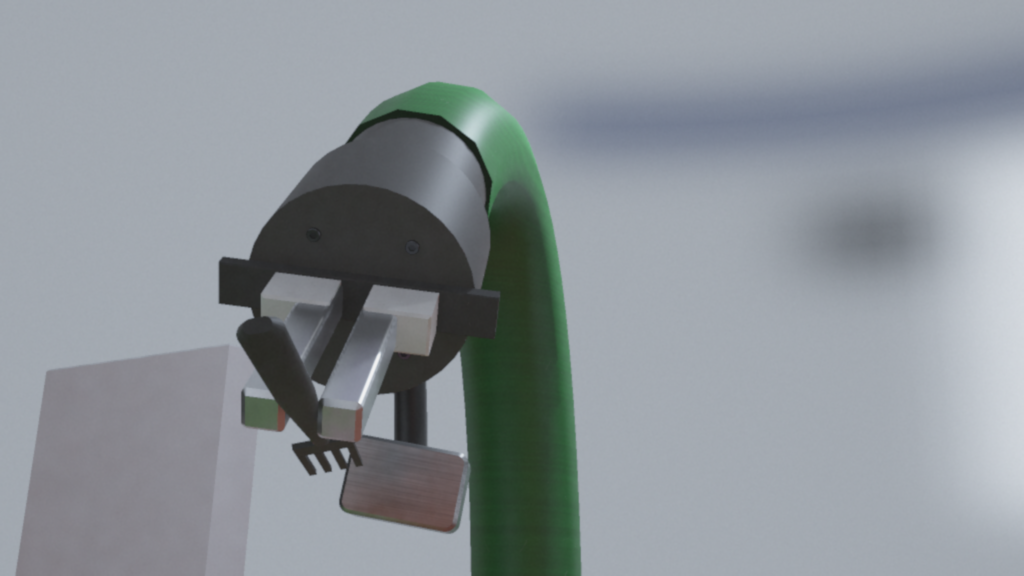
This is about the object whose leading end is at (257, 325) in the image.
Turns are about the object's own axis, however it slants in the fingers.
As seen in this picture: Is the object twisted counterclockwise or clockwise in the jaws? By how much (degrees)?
19° counterclockwise
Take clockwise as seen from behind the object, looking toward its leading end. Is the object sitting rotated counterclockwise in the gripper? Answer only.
No
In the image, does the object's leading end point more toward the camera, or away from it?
Toward
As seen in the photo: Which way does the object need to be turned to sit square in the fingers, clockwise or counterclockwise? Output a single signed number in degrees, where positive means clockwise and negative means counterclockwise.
19
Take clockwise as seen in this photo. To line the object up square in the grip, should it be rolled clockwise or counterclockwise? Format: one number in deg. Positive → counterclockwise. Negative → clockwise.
-19
